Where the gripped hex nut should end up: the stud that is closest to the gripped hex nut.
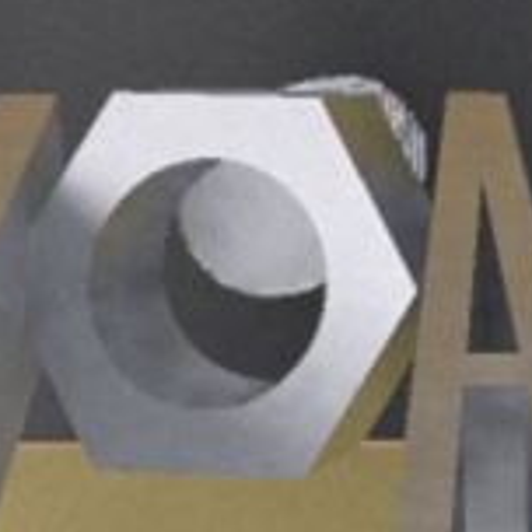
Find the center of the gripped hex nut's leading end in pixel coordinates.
(273, 263)

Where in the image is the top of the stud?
(277, 192)

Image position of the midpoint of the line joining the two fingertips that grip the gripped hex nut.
(258, 181)

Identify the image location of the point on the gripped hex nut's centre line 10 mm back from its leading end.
(208, 283)

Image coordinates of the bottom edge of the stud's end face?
(275, 294)

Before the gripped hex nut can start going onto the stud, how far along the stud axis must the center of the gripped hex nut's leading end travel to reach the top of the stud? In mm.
Can't tell exactly from nearly end-on: about 0 to 12 mm. A look from the side would help.

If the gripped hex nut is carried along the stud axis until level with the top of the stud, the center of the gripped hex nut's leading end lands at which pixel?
(278, 259)

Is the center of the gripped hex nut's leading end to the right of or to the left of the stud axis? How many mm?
right, 0.1 mm

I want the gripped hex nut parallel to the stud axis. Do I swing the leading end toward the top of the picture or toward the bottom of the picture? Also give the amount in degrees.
0°

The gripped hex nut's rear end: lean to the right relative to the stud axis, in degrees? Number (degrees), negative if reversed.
-12

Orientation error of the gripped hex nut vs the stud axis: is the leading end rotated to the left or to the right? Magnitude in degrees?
right, 12°

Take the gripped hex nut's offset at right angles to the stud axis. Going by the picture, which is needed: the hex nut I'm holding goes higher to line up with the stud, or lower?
higher

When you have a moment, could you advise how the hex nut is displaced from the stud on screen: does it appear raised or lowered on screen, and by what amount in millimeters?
Lowered, 3.8 mm
